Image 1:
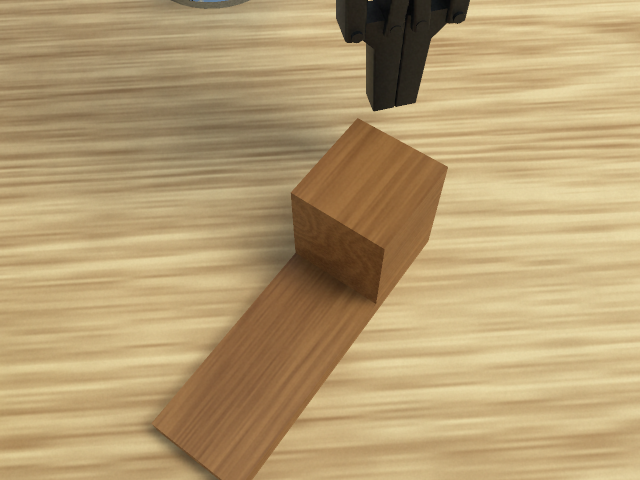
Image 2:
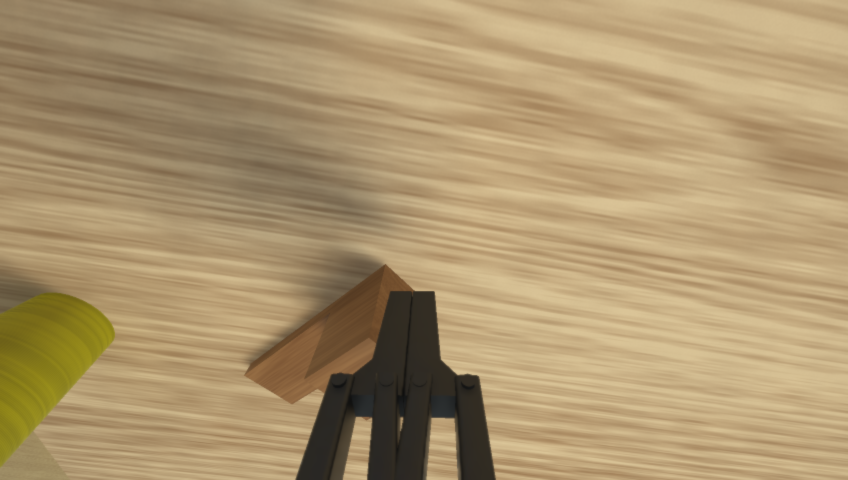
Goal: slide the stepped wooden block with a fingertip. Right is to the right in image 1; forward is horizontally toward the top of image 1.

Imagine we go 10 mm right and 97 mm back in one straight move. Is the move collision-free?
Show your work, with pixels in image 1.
Path of the gripper's tip: [390, 97] to [431, 294]
Height above the table: 51 mm to 51 mm
After 18 mm, a finger hits the stepped wooden block at [379, 130].
Answer: No.
